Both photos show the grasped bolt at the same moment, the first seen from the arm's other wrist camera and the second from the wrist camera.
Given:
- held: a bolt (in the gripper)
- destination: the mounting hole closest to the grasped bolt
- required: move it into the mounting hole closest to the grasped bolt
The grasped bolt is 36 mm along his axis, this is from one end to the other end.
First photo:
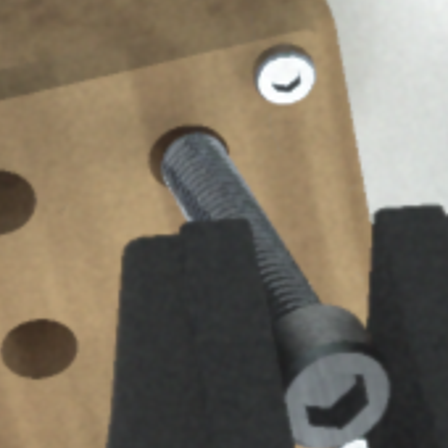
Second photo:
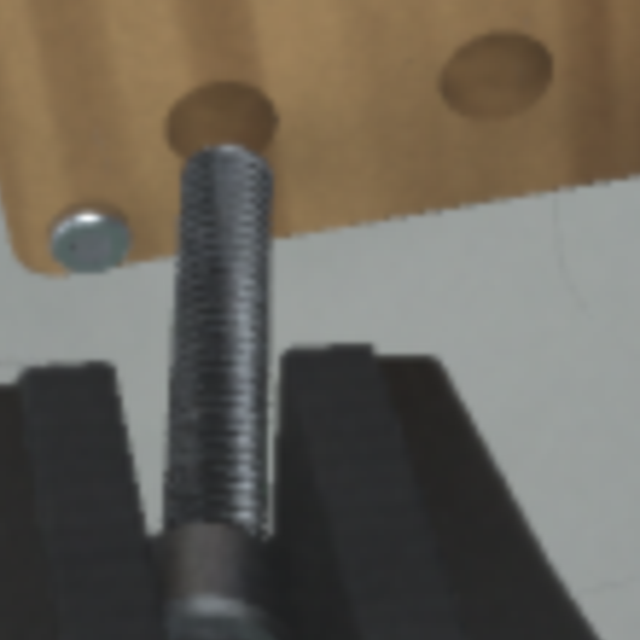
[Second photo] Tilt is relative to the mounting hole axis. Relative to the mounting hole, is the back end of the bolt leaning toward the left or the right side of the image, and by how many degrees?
Toward the left side, 10 degrees
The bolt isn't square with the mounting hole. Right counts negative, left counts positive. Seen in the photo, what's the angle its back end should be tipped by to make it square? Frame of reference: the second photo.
-10°
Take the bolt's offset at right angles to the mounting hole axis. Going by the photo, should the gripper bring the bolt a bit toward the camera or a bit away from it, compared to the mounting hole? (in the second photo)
A bit toward the camera, 1.7 mm.
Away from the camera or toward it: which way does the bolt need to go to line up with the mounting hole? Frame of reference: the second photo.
toward
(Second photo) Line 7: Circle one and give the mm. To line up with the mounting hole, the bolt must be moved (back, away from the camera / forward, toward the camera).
Forward, toward the camera, 1.7 mm
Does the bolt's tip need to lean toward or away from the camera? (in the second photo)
It needs to lean away from the camera.
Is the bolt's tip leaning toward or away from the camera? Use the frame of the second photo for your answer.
It's leaning toward the camera.
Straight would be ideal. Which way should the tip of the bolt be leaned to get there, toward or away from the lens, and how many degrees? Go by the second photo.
Away from the lens, 4°
